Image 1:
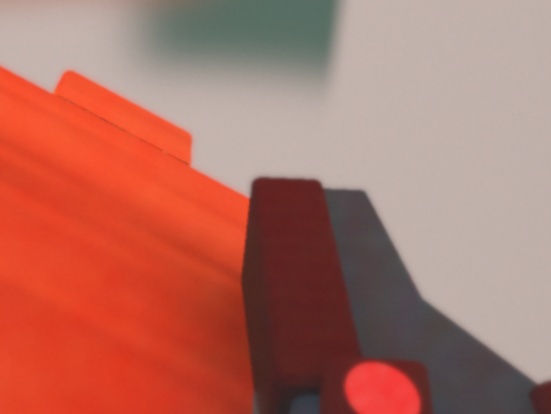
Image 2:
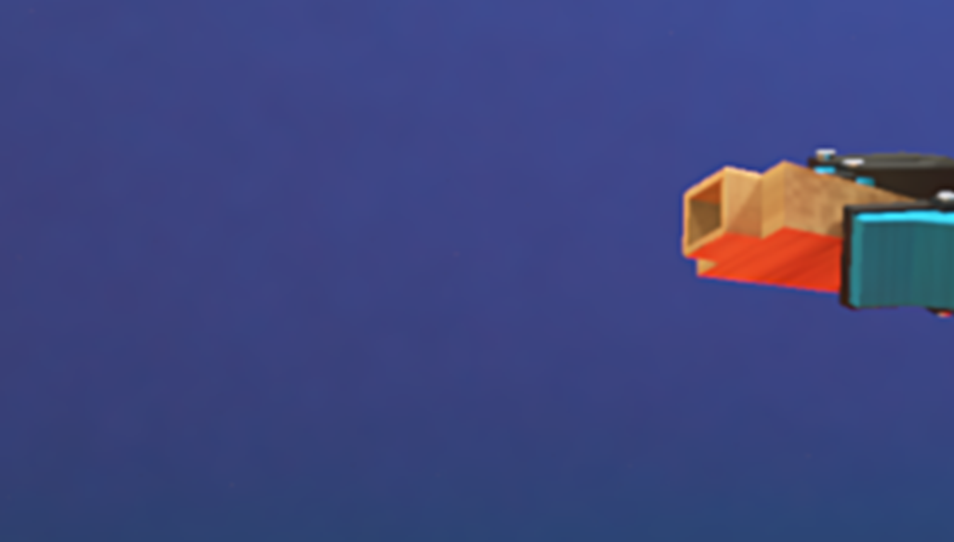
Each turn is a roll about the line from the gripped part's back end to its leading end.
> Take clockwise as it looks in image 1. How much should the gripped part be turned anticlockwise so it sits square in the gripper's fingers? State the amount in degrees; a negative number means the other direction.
27.6
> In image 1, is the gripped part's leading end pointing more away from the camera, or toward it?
Away
